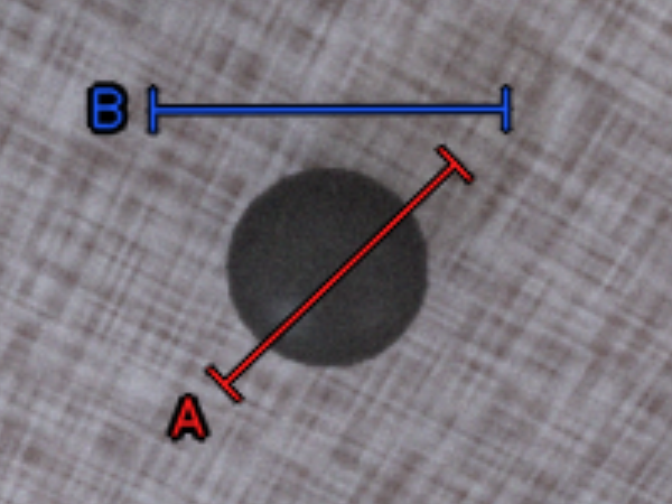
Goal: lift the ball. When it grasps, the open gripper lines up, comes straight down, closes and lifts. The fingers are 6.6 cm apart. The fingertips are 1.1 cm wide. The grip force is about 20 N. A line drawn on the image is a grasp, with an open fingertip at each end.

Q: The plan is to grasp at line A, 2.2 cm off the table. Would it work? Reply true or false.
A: true
